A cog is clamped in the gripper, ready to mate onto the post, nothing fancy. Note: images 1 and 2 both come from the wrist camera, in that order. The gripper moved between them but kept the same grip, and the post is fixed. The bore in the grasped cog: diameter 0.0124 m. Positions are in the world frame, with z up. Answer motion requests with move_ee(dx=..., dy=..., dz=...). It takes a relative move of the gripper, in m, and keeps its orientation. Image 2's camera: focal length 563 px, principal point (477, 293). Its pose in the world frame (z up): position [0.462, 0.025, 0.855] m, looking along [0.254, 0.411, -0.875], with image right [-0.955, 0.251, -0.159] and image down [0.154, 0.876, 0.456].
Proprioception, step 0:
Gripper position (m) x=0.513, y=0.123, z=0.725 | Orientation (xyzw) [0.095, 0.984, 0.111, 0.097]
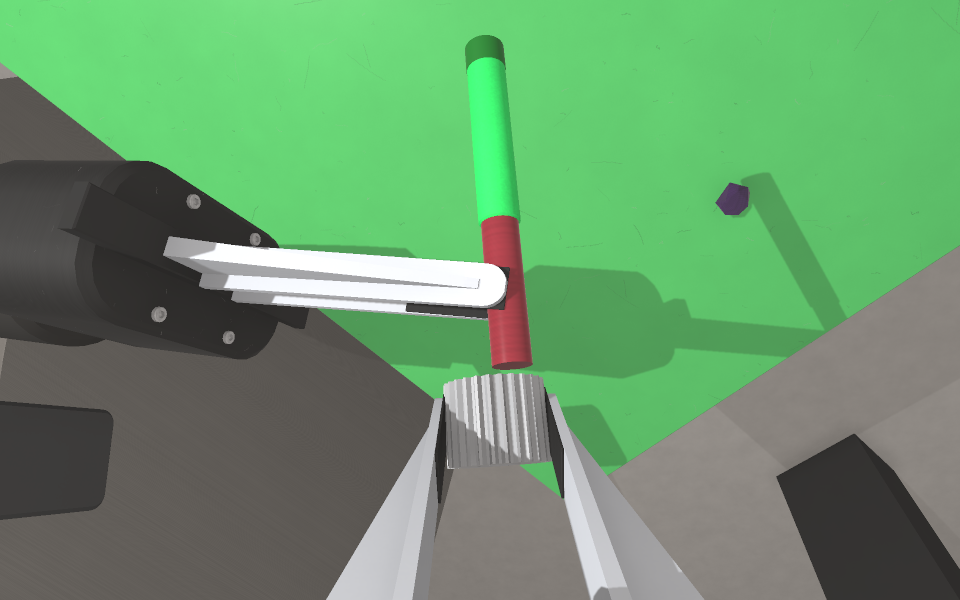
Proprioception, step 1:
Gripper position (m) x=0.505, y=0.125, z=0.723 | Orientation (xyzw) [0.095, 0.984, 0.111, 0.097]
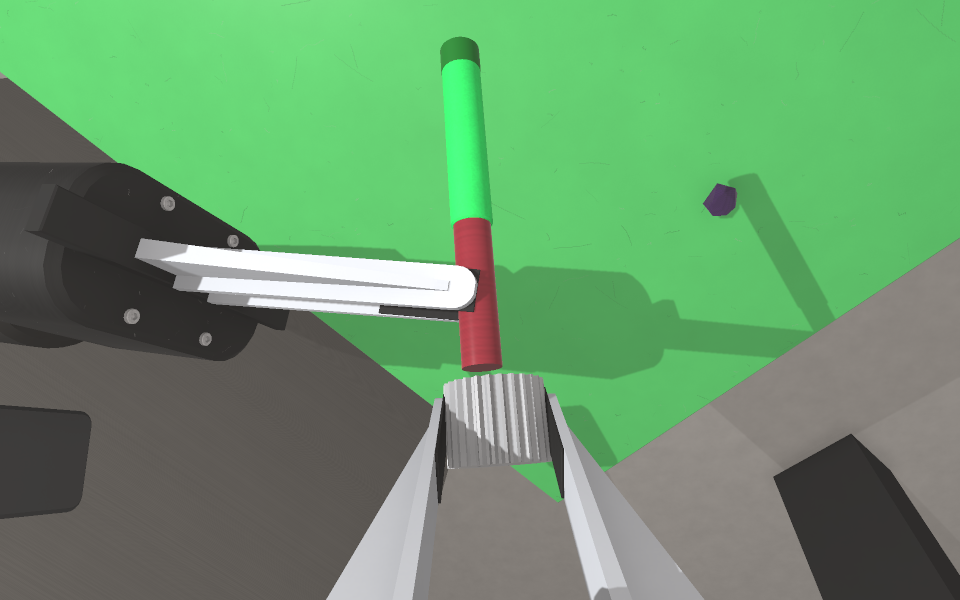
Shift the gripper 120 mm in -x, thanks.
move_ee(dx=-0.120, dy=0.000, dz=0.000)
